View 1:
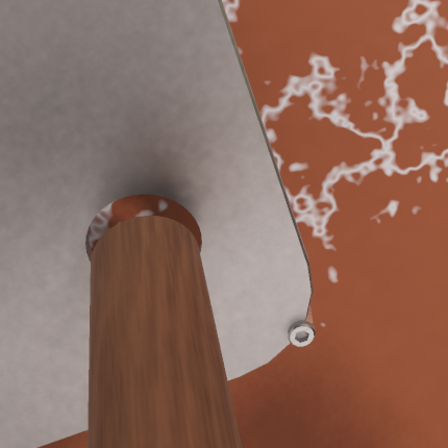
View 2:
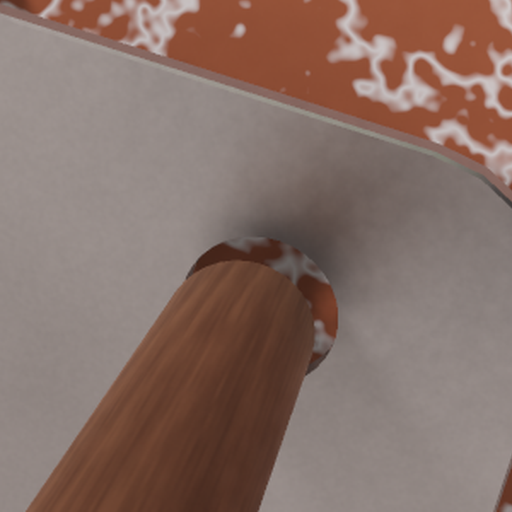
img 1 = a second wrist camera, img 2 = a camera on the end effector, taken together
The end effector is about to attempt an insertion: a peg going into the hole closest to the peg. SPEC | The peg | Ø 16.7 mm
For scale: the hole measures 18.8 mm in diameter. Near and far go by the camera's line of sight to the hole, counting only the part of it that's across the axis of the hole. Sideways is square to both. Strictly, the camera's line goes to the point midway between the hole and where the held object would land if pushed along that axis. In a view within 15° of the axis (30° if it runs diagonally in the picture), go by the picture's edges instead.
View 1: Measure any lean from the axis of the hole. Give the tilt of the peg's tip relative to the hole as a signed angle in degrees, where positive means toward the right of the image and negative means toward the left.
-8°

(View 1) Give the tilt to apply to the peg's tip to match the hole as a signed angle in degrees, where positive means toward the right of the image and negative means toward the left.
+8°

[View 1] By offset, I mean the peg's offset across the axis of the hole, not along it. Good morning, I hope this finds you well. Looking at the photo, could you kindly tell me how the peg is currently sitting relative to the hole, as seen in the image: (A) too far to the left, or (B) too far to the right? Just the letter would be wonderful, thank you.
B

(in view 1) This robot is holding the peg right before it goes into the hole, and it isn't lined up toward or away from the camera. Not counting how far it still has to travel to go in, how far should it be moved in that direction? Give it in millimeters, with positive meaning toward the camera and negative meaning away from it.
-0.8 mm

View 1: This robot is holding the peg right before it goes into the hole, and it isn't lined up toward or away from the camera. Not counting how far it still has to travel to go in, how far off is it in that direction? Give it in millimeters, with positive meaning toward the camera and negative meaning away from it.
+0.8 mm
